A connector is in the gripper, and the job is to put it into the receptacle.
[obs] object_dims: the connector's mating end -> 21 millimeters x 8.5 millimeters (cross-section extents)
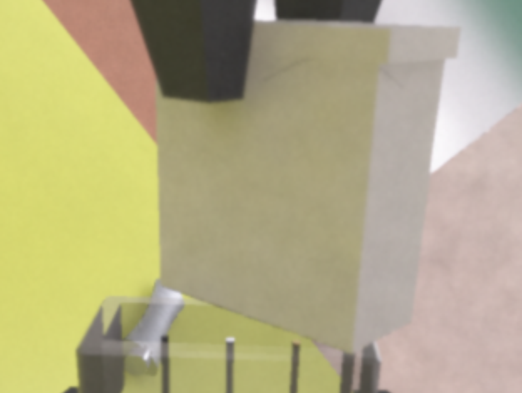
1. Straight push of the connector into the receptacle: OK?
Not yet. Roll the connector 39.7 degrees counterclockwise, as seen from its rear end. Shift the connector 4.2 mm left and 1.6 mm away from the camera. Then guide it straight in.
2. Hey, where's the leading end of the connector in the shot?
(279, 305)
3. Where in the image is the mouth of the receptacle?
(230, 324)
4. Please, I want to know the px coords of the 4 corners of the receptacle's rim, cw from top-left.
(120, 302), (346, 309), (355, 349), (101, 340)
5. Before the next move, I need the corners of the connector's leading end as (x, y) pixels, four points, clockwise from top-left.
(160, 288), (223, 267), (411, 325), (352, 356)
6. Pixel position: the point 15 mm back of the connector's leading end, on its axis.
(287, 126)
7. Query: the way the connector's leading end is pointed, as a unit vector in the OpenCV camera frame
[-0.01, 0.90, 0.43]
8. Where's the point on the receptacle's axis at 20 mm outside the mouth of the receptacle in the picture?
(234, 89)
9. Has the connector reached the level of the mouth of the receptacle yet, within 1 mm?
no
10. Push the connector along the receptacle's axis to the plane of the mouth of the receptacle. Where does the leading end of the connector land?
(277, 332)
